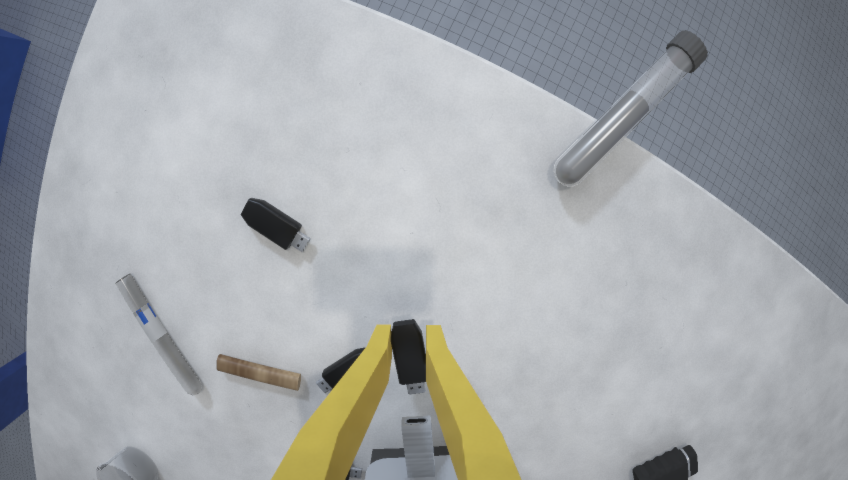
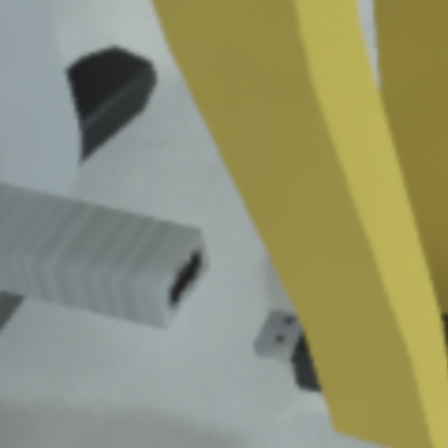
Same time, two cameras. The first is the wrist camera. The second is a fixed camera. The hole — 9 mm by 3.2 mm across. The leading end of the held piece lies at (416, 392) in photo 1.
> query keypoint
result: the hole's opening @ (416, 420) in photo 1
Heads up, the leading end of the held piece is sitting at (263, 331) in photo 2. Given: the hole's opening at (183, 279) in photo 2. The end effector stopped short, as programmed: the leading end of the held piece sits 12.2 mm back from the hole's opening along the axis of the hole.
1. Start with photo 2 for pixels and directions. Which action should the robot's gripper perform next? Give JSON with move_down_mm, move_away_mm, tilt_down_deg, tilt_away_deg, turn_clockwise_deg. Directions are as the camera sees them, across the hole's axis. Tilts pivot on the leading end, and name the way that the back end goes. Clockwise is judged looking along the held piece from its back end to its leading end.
{"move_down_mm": -4.6, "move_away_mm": -3.5, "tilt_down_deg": 3, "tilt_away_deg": -4, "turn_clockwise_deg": 0}
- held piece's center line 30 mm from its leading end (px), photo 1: (405, 334)
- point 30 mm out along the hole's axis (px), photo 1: (410, 364)
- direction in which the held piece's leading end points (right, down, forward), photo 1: [0.15, 0.97, 0.20]
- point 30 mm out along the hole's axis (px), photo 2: (377, 324)
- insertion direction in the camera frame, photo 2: [-0.94, -0.21, 0.26]
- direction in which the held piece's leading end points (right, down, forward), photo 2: [-0.97, -0.16, 0.19]
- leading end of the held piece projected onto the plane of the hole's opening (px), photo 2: (186, 313)
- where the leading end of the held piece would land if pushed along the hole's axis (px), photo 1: (418, 413)
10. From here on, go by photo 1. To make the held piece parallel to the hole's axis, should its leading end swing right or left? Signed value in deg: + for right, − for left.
-5
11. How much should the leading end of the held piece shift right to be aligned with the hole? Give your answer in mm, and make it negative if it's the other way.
-1.6
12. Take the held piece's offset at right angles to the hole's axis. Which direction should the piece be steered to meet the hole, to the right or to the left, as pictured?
It should be steered to the left.
